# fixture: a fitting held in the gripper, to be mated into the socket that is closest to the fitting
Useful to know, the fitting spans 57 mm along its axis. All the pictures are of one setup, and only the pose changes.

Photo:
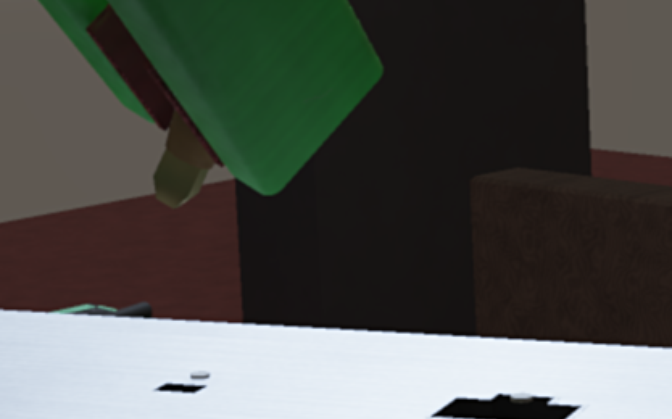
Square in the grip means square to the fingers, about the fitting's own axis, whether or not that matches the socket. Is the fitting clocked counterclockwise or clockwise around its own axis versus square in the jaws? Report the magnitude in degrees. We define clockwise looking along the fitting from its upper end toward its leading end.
Counterclockwise, 24°

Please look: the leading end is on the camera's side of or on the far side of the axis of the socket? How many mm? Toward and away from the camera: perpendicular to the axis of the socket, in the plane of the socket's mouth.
Camera's side, 0.1 mm

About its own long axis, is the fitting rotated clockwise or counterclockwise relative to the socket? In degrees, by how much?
Counterclockwise, 3°

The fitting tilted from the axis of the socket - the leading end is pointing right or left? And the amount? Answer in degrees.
Left, 26°

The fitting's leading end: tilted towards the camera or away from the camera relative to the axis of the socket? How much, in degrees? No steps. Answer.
Away, 13°
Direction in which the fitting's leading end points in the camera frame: [-0.40, 0.87, 0.30]

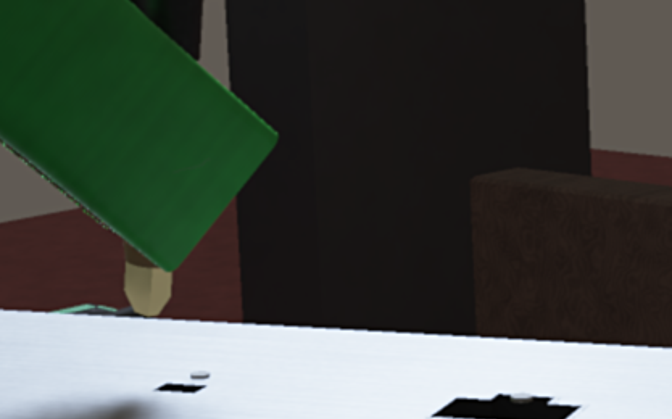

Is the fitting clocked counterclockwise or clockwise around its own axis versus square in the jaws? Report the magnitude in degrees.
Counterclockwise, 20°

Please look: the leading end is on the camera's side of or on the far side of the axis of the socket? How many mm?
Far side, 3.7 mm

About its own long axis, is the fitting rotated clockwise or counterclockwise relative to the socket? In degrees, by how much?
Clockwise, 22°

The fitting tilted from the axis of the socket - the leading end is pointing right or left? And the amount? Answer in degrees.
Left, 6°

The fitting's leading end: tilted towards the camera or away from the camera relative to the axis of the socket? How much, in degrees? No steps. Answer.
Away, 3°
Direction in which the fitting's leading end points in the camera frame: [-0.06, 0.98, 0.17]

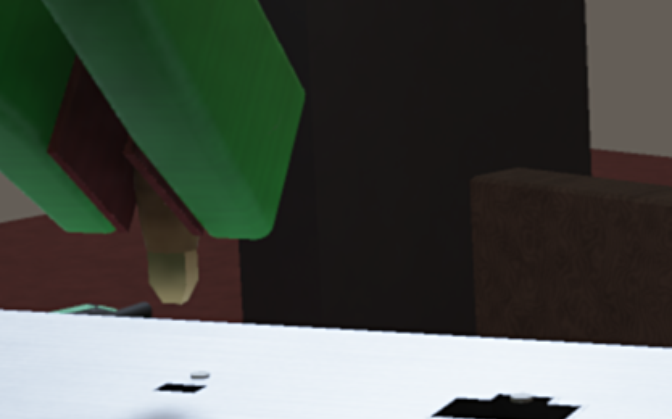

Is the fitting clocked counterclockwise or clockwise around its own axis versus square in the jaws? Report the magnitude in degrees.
0°

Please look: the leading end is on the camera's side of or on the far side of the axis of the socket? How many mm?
0.0 mm

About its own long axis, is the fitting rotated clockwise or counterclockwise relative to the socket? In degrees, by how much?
0°

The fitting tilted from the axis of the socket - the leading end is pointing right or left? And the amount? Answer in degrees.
0°

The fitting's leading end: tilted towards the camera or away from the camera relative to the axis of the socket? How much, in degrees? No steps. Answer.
0°
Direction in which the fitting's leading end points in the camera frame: [0.06, 0.99, 0.12]

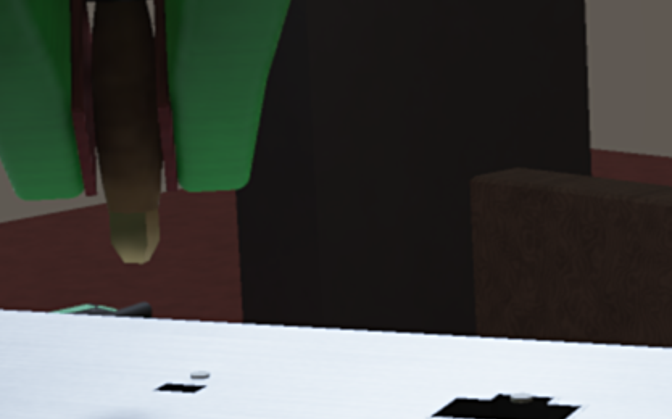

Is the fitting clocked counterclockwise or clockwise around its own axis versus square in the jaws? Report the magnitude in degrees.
Clockwise, 27°

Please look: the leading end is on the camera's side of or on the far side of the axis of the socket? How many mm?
Far side, 2.3 mm

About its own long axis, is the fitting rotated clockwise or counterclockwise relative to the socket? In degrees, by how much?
Clockwise, 1°

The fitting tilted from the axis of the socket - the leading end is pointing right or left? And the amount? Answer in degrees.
0°

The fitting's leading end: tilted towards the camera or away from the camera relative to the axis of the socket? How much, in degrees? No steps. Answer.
0°
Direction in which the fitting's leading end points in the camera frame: [0.06, 0.99, 0.12]

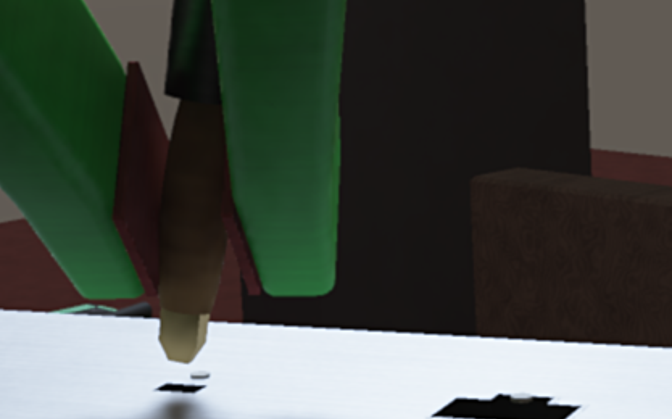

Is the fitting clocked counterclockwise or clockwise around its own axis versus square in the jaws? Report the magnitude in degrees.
Clockwise, 12°

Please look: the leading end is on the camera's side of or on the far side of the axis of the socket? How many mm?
Camera's side, 1.1 mm

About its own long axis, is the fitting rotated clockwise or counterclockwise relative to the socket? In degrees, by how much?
Counterclockwise, 4°

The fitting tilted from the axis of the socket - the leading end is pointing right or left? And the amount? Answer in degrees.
Left, 9°

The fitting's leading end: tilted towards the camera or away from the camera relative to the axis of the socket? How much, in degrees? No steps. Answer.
Away, 1°
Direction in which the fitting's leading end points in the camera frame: [-0.10, 0.99, 0.13]

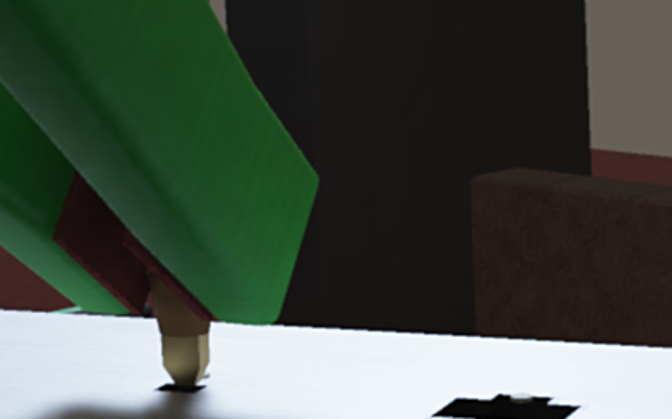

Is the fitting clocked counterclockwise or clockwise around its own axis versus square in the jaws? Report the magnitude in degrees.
Counterclockwise, 9°

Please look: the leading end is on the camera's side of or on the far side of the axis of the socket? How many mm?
Far side, 0.9 mm

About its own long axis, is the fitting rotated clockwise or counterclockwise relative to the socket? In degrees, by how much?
Counterclockwise, 3°

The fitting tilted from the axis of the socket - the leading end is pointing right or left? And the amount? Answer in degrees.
0°

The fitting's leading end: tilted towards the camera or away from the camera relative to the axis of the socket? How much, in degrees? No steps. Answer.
Away, 1°
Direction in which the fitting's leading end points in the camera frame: [0.05, 0.99, 0.13]

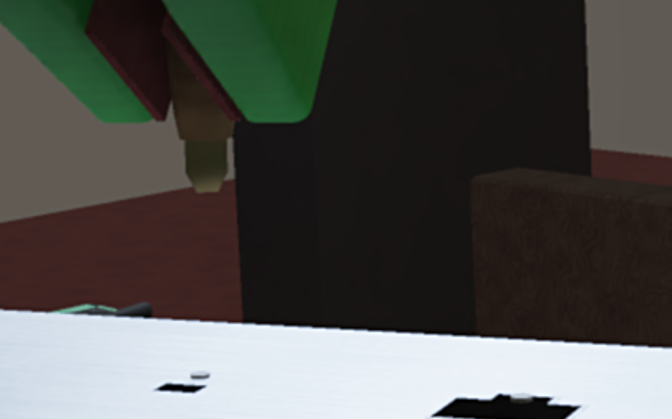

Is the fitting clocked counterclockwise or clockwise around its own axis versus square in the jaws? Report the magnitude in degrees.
Counterclockwise, 27°

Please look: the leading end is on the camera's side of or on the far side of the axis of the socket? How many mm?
Far side, 0.3 mm

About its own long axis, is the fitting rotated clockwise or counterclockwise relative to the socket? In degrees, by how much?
Counterclockwise, 27°

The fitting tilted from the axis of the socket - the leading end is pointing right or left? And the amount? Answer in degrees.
Left, 1°

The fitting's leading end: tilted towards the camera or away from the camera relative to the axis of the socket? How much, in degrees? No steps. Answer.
Away, 1°
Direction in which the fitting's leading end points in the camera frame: [0.04, 0.99, 0.14]

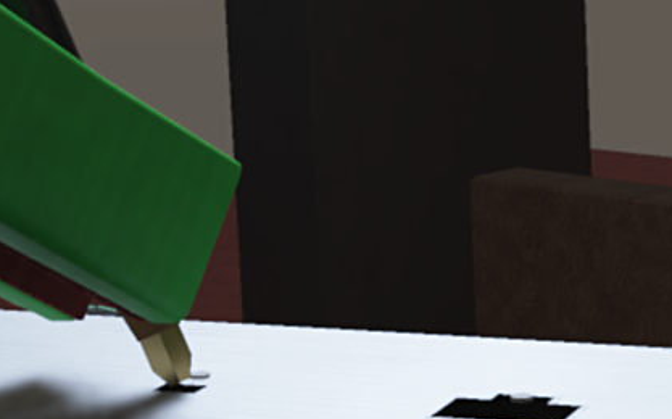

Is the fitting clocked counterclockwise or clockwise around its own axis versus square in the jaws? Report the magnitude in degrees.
Counterclockwise, 1°

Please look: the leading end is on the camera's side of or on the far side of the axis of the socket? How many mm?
Camera's side, 0.2 mm

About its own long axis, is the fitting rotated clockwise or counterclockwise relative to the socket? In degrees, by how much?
Clockwise, 29°

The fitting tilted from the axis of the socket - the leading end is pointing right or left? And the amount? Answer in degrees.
Right, 20°

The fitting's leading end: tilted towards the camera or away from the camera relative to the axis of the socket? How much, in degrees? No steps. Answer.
Towards, 12°
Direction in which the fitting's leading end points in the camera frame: [0.40, 0.91, -0.09]
